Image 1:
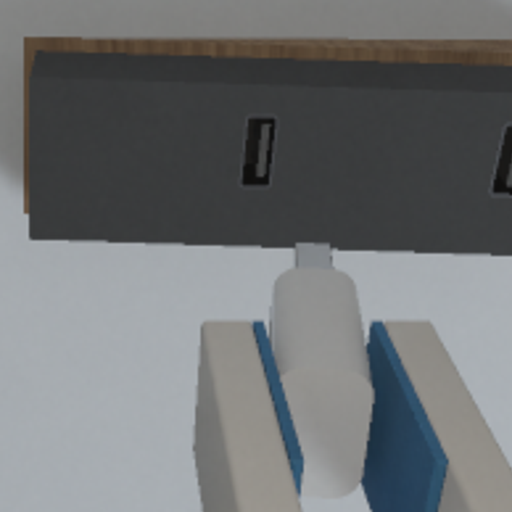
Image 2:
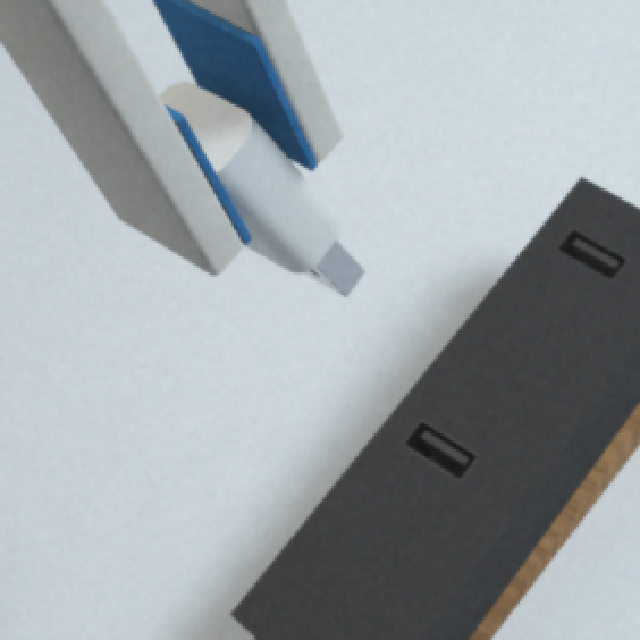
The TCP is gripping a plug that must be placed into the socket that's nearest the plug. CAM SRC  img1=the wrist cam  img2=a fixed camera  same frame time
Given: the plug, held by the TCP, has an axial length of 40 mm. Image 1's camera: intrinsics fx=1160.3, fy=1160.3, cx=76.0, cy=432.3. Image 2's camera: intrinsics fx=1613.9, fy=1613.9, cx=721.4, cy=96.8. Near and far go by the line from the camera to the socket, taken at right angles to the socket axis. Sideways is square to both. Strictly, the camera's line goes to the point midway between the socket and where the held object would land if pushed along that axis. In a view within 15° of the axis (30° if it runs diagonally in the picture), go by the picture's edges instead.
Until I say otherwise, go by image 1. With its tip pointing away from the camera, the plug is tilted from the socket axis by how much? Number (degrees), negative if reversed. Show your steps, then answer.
Tip at [307, 287]
30 mm back along its center line: [315, 391]
If it were straight, that would be at [345, 408]
The difference has a component of 23.3 px nearer to the camera
At about 7.95 px/mm, that's 23.3 / 7.95 = 2.9 mm
Its back end leans asin(2.9 / 30) = 6° that way, so its tip points further from the camera
Answer: +6

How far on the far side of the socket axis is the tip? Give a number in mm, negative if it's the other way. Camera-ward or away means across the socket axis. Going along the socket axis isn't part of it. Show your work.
Image 1: tip at [307, 287], socket at [258, 152]
Image 2: tip at [325, 267], socket at [440, 450]
Let g be the gap along the axis, d the offset away from image 1's camera, and s the offset to the right in image 1
s ≈ 1.2 mm
In image 1 it looks 18.2 mm out along the axis: 0.34 g + 0.94 d - 0.01 s = 18.2
In image 2 it looks 30.0 mm out along the axis: 0.44 g - 0.62 d + 0.65 s = 30.0
Solving: g = 62.1 mm, d = -3.1 mm
Answer: -3.1
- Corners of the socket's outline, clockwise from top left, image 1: [248, 116], [276, 117], [268, 186], [241, 185]
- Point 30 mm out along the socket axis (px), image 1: [277, 217]
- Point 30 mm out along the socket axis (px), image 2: [398, 375]
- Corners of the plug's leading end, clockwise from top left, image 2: [303, 237], [366, 271], [347, 298], [284, 263]
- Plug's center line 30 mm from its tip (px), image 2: [229, 166]
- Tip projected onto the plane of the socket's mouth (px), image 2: [425, 441]
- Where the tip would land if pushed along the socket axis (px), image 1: [260, 134]

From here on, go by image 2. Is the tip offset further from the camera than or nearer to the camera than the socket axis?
Further
